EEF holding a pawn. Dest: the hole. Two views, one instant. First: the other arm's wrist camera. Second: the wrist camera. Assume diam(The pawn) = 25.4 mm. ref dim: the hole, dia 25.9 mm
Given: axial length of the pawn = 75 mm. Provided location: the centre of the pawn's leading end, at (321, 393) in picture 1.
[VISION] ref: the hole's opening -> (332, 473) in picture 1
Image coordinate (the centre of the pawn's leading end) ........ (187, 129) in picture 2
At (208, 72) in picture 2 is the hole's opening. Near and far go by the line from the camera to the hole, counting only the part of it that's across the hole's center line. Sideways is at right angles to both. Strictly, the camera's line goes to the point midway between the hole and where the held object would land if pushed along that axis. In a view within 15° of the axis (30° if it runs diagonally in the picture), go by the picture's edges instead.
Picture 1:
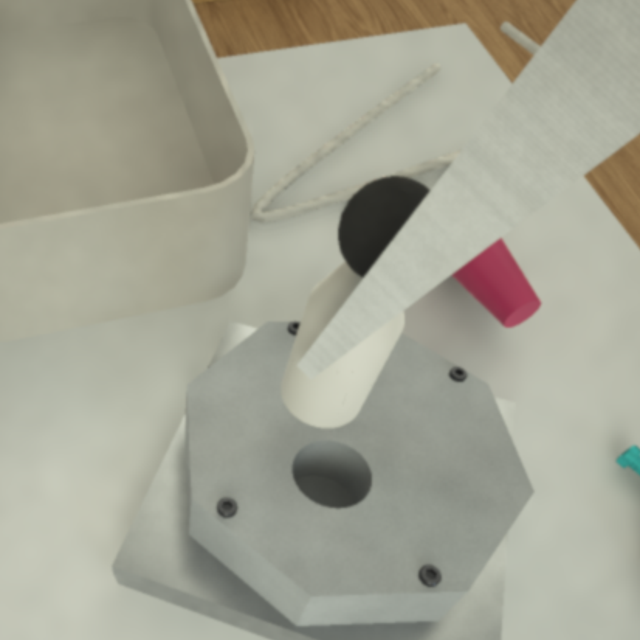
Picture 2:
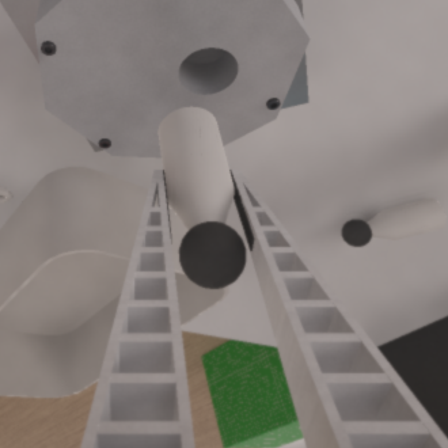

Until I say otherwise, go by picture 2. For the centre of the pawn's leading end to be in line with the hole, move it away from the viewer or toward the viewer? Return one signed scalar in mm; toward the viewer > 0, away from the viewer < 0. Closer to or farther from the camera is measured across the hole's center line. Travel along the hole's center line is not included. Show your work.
Picture 2: leading end at (187, 129), hole at (208, 72)
Picture 1: leading end at (321, 393), hole at (332, 473)
Let g be the gap along the axis, d the offset away from picture 2's camera, and s the offset to the right in picture 2
s ≈ -11.6 mm
In picture 2 it looks 22.1 mm out along the axis: 0.65 g + 0.76 d + 0.03 s = 22.1
In picture 1 it looks -11.9 mm across the axis (right is positive): -1.0 d - 0.05 s = -11.9
Solving: g = 19.9 mm, d = 12.5 mm
Final answer: 12.5
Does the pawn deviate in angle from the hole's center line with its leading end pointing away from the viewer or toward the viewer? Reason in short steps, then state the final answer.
If it were straight, the pawn would be seen about 47° from end-on
It's seen about 43° from end-on
Its back end leans 47 - 43 = 4° toward the viewer, so its leading end points away from the viewer
Final answer: Away
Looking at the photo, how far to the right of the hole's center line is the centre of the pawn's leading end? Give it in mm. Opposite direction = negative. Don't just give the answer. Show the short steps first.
Leading end at (187, 129), hole at (208, 72)
Gap along the axis ≈ 19.8 mm
Pushed straight in, it lands at (184, 97)
Its miss has a component of 26.4 px to the left
Scale that way ≈ 2.28 px/mm
Offset = 26.4 / 2.28 = 11.6 mm
Final answer: -11.6
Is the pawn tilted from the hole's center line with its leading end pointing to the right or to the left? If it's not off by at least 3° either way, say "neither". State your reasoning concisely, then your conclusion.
Leading end at (187, 129)
50 mm back along its center line: (205, 222)
If it were straight, that would be at (197, 228)
The difference has a component of 9.7 px to the right
At about 2.78 px/mm, that's 9.7 / 2.78 = 3.5 mm
Its back end leans asin(3.5 / 50) = 4° that way, so its leading end points to the left
Final answer: Left
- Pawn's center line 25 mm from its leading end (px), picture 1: (342, 342)
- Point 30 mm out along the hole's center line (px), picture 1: (354, 415)
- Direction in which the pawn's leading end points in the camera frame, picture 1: [-0.09, 0.52, 0.85]
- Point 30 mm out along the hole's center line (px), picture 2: (215, 122)
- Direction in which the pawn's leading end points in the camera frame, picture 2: [-0.05, -0.74, 0.67]
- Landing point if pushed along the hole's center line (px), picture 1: (309, 432)
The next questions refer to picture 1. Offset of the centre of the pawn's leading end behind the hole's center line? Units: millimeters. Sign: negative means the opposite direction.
12.8
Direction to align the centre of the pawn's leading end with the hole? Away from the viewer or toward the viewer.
Toward
